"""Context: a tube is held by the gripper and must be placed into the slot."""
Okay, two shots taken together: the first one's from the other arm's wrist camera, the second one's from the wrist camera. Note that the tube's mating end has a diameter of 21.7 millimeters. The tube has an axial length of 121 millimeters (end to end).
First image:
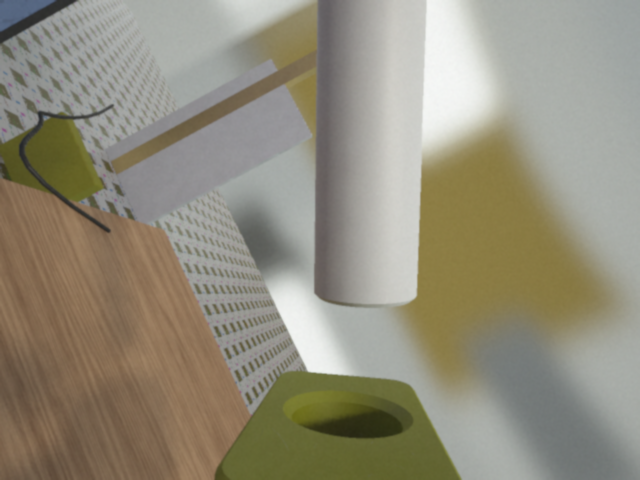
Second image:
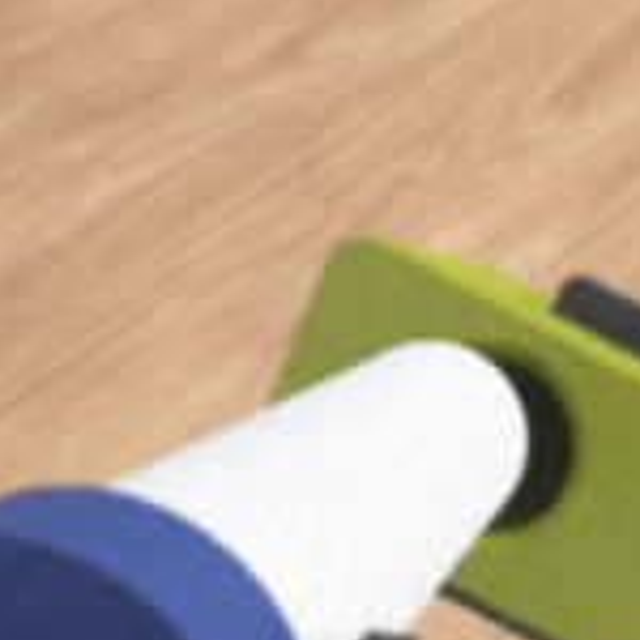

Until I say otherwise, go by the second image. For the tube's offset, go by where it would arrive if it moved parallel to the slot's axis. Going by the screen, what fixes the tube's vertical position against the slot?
Bring it lower

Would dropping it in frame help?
Yes

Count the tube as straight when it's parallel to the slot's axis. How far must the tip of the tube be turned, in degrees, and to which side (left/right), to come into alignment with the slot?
6 degrees, right

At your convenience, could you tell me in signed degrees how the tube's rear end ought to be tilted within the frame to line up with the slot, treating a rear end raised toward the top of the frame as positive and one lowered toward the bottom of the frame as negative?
+6°
